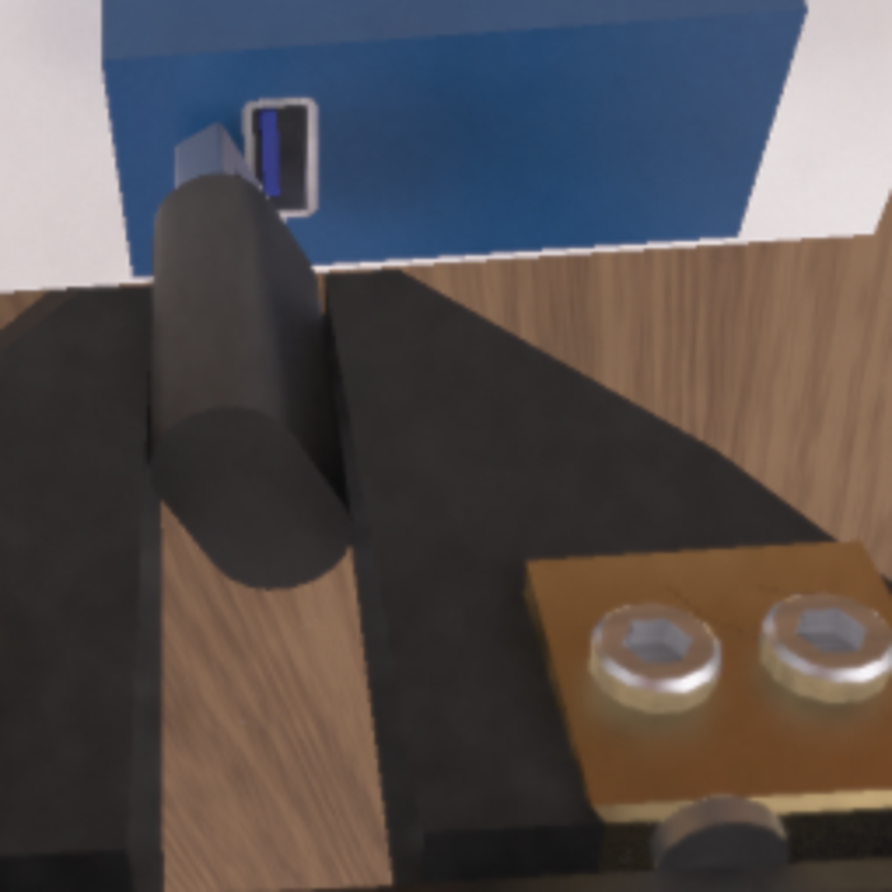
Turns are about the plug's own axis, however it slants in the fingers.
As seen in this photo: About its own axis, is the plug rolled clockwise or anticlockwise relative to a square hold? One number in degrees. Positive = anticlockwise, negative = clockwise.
27
